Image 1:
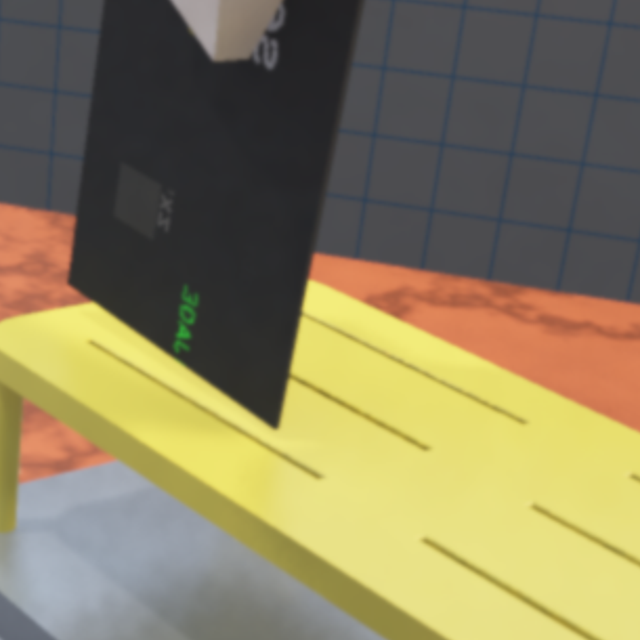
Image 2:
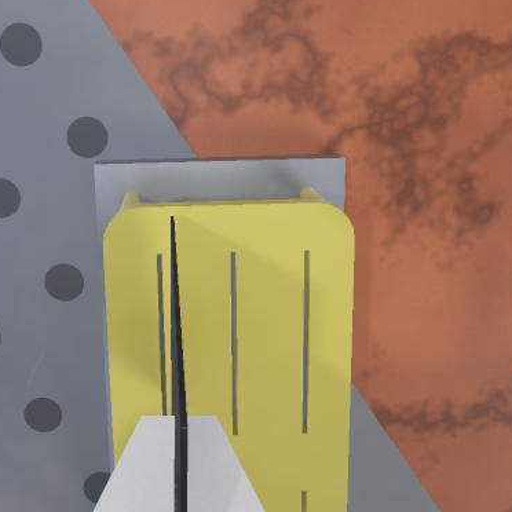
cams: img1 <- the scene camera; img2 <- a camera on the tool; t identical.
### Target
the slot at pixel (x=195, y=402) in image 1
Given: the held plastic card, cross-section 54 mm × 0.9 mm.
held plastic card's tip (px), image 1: [164, 352]
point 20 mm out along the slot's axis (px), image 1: [209, 272]
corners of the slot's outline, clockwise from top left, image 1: [88, 342], [95, 340], [320, 473], [312, 475]
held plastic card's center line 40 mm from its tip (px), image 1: [206, 93]
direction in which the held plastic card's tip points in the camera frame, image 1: [-0.11, 0.88, 0.45]
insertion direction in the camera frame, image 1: [-0.06, 0.90, 0.42]
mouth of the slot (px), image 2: [162, 348]
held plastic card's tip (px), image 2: [172, 311]
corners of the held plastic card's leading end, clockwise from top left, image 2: [170, 220], [174, 220], [174, 395], [171, 395]
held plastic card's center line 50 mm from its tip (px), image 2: [177, 430]
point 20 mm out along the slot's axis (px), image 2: [160, 385]
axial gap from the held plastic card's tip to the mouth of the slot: 3 mm
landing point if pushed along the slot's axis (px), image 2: [172, 307]
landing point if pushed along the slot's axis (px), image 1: [163, 370]
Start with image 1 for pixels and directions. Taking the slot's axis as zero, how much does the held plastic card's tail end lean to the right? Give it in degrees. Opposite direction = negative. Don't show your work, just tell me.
3.4
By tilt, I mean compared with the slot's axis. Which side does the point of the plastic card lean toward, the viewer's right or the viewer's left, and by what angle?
The viewer's left, 3.4°
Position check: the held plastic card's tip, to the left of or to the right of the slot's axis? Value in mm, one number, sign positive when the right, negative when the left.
-5
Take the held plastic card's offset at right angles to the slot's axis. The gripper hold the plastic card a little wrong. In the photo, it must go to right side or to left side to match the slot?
Right side
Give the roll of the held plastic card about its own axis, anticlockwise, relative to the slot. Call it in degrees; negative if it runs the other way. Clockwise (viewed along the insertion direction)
-1.5
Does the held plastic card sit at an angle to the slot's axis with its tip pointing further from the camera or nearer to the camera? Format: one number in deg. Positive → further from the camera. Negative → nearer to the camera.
1.8
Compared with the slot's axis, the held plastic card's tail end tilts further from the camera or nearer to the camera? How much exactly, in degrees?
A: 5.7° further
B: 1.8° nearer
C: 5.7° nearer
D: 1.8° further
B
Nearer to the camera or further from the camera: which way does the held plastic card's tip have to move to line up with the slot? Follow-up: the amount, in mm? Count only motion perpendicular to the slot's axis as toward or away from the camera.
nearer, 11 mm
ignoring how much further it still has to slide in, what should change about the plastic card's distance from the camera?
make it closer
